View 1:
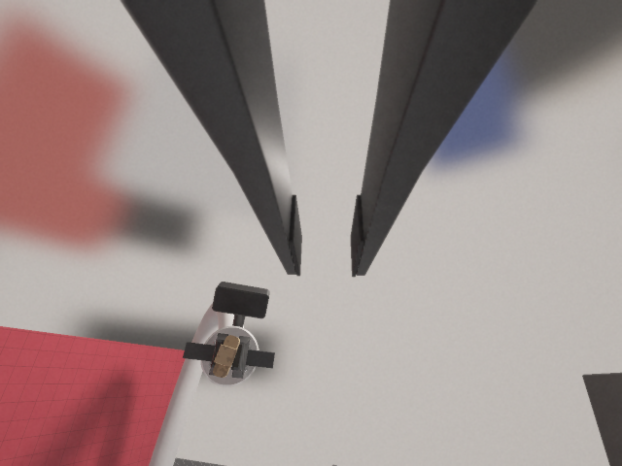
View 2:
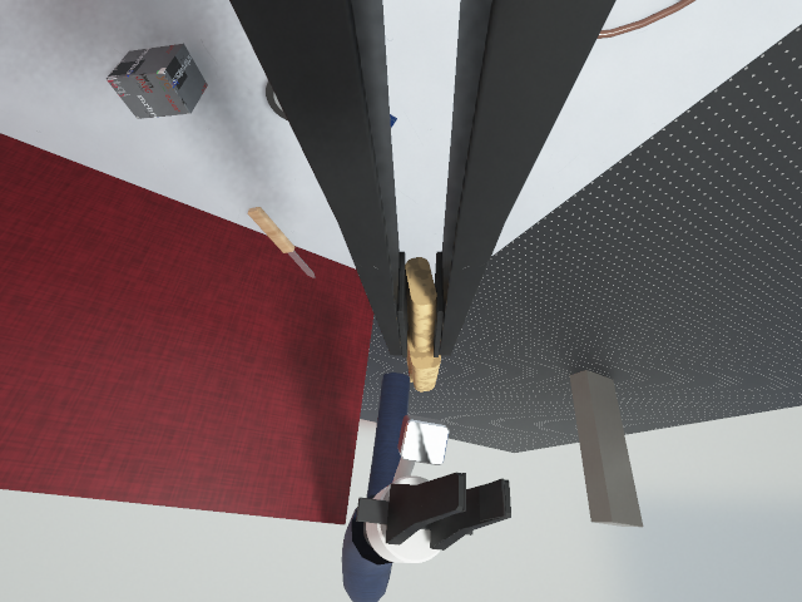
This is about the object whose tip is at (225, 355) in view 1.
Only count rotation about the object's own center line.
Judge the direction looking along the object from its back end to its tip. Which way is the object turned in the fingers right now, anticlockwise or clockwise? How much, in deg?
Anticlockwise, 11°
